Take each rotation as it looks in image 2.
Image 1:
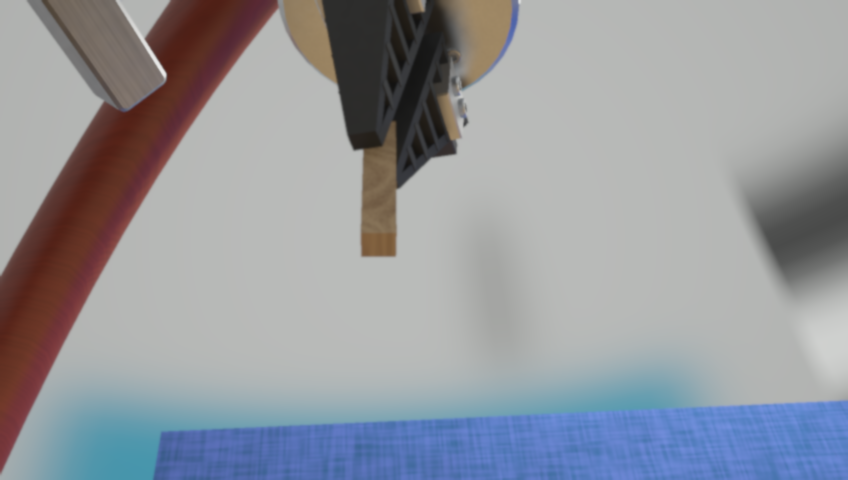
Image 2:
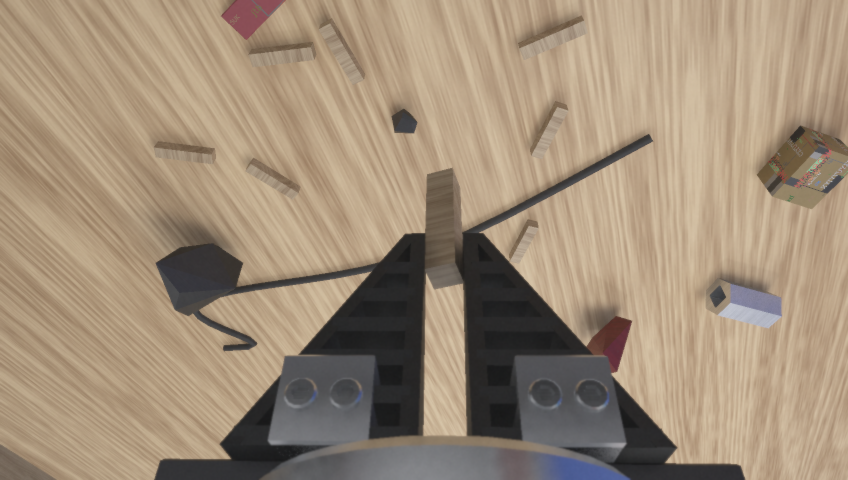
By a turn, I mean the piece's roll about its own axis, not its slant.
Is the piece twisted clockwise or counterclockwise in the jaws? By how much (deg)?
counterclockwise, 17°

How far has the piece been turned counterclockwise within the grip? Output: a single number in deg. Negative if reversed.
+17
